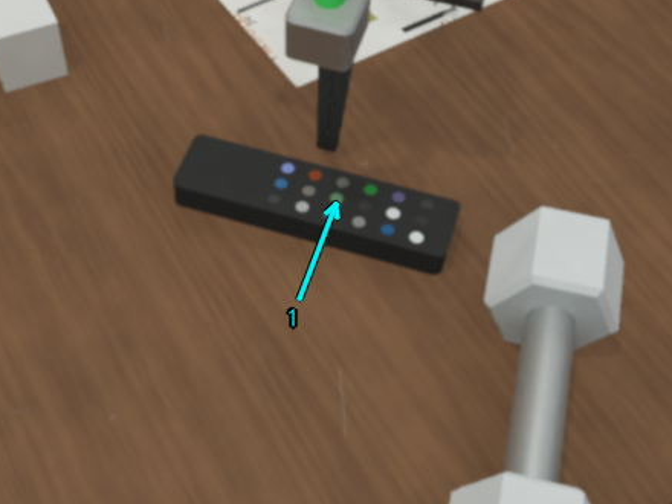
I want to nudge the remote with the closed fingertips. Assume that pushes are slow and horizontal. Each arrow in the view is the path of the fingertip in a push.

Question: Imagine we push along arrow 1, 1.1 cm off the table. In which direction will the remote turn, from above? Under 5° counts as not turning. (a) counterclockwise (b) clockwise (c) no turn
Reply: a
